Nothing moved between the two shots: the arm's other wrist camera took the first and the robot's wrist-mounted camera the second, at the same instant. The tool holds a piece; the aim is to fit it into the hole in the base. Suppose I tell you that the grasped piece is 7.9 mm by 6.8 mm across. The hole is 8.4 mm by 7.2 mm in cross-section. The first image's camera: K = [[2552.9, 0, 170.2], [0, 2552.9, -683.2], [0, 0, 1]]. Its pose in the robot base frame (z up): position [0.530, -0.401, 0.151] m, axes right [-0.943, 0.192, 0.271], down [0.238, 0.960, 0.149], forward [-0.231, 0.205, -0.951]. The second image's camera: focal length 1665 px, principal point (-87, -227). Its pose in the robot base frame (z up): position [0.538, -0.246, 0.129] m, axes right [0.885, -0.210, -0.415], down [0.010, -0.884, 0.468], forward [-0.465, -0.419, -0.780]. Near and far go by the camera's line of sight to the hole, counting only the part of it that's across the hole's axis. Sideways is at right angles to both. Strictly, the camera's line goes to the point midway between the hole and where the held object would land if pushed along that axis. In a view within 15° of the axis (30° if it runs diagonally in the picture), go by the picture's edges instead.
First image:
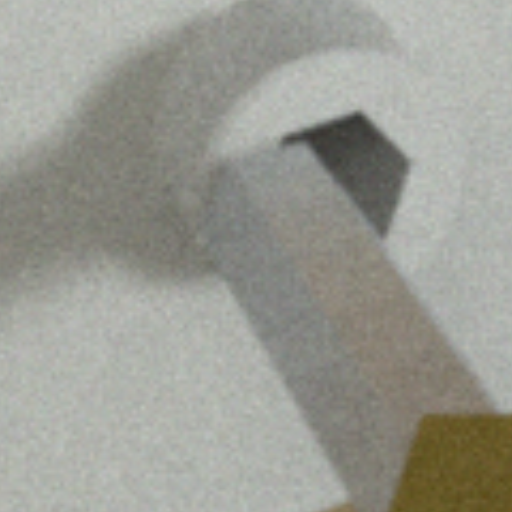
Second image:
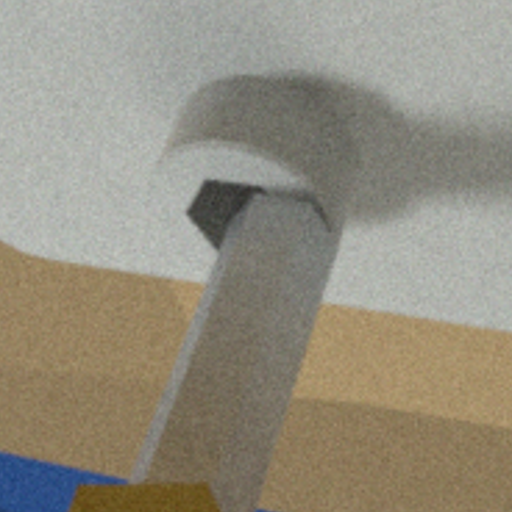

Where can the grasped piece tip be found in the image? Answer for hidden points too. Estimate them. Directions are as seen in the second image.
(285, 229)
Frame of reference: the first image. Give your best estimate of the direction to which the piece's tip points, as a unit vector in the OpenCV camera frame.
[-0.27, -0.15, 0.95]
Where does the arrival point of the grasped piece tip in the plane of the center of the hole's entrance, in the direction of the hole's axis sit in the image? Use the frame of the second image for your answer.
(286, 227)
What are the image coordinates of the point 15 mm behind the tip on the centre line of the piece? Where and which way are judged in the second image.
(229, 386)
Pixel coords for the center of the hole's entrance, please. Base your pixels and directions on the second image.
(239, 220)
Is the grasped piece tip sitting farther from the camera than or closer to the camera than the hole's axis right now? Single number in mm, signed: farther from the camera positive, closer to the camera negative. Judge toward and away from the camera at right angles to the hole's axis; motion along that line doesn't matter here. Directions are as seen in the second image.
-1.2
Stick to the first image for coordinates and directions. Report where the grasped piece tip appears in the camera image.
(271, 210)
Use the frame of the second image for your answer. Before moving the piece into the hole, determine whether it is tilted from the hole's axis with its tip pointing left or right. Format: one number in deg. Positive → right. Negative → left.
0
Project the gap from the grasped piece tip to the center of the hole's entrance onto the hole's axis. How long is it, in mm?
0.2 mm
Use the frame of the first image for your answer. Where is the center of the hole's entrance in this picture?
(334, 188)
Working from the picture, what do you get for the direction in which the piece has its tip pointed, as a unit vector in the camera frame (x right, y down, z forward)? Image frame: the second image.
[0.42, -0.47, 0.78]
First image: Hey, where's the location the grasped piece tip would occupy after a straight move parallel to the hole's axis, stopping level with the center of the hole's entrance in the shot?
(270, 208)
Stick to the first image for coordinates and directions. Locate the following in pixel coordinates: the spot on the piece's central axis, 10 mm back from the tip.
(339, 315)
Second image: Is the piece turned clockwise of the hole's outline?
Yes.
